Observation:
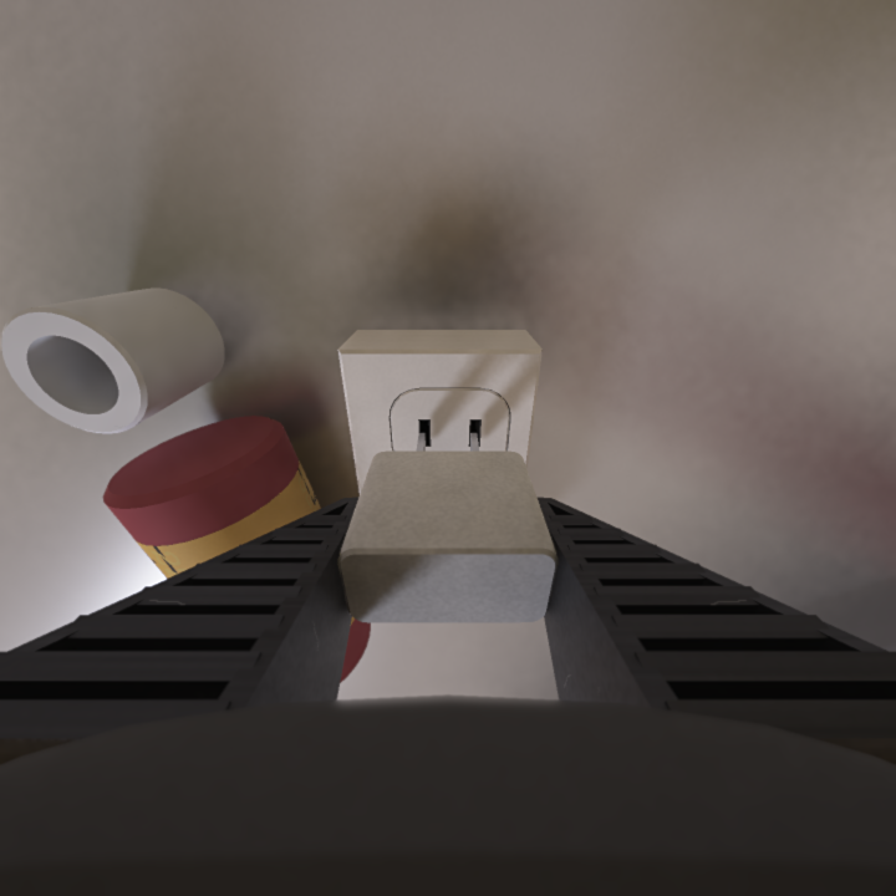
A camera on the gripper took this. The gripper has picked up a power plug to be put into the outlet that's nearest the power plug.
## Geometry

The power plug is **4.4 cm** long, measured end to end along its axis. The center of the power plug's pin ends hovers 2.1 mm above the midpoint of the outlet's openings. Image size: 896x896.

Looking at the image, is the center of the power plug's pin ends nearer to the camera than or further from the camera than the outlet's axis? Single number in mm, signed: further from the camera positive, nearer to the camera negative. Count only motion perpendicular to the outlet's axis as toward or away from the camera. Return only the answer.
1.7

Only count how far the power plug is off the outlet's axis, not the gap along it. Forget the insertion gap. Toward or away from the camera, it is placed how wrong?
Too far away from the camera

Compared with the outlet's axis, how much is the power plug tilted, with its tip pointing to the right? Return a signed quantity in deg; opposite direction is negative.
0.0

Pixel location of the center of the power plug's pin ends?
[447, 443]

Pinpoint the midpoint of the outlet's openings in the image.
[449, 433]

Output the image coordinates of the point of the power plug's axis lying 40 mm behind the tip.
[448, 568]

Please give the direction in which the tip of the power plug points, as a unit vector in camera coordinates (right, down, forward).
[0.00, -0.50, 0.87]

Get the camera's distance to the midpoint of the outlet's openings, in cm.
9.2 cm

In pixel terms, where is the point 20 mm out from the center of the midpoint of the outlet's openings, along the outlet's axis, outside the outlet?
[450, 478]

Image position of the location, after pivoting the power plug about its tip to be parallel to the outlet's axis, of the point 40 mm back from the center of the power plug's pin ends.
[447, 568]

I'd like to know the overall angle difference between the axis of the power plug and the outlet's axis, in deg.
0.0 degrees
